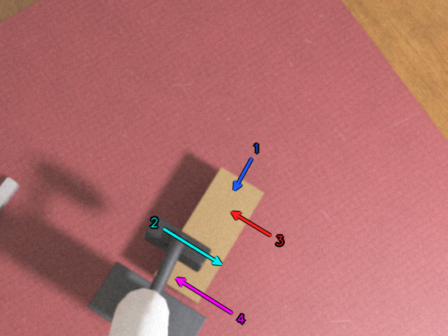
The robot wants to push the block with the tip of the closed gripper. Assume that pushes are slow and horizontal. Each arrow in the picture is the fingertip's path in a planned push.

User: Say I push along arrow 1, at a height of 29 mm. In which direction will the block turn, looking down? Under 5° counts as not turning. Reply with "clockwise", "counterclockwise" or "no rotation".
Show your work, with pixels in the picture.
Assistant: The push goes from (251, 159) to (234, 189).
In the picture, it goes mostly down.
The center of mass is at (209, 235).
The push's line passes through the center of mass.
Pushing down, through the center of mass, slides it with almost no turn.
Answer: no rotation
